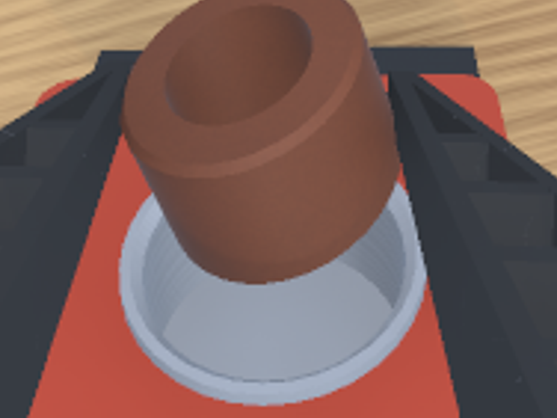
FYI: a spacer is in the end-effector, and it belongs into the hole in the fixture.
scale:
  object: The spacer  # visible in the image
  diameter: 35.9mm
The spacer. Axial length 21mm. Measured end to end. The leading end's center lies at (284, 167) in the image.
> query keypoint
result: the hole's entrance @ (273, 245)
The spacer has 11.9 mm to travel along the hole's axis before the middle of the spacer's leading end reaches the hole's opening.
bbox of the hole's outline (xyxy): [141, 150, 404, 369]
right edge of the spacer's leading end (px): (399, 132)
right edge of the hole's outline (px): (403, 233)
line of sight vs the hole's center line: 44°
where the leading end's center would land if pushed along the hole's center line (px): (288, 230)
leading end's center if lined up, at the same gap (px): (269, 181)

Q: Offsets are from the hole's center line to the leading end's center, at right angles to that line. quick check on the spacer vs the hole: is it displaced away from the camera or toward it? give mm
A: away from the camera, 2.4 mm

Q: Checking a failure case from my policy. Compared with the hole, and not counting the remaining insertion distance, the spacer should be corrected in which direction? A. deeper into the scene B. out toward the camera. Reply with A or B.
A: B

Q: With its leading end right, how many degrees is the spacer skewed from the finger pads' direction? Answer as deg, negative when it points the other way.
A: 20

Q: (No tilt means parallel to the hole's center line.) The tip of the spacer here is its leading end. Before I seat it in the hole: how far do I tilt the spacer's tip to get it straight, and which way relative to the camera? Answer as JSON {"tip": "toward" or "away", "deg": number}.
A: {"tip": "toward", "deg": 5}

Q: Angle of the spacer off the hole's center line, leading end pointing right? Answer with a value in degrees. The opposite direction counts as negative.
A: 15

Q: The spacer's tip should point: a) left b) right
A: a
